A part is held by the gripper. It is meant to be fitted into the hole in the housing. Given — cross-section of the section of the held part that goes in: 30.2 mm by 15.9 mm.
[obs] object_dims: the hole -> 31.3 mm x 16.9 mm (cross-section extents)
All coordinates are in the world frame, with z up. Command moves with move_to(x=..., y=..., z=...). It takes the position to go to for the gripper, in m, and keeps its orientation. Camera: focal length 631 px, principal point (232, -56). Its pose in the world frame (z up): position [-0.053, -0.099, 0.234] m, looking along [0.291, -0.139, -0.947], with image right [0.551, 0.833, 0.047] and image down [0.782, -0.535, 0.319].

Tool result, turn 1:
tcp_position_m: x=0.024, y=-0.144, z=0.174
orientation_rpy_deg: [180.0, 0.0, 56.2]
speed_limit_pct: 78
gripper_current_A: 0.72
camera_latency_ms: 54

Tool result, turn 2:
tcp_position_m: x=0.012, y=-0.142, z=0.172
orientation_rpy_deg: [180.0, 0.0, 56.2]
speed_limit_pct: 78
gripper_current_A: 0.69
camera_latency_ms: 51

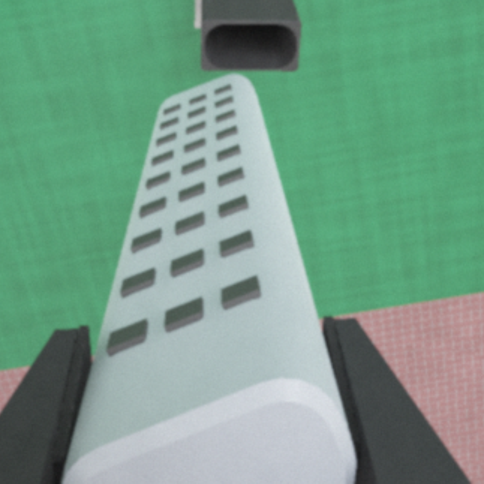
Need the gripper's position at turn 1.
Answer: x=0.024, y=-0.144, z=0.174
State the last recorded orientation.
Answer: [180.0, 0.0, 56.2]
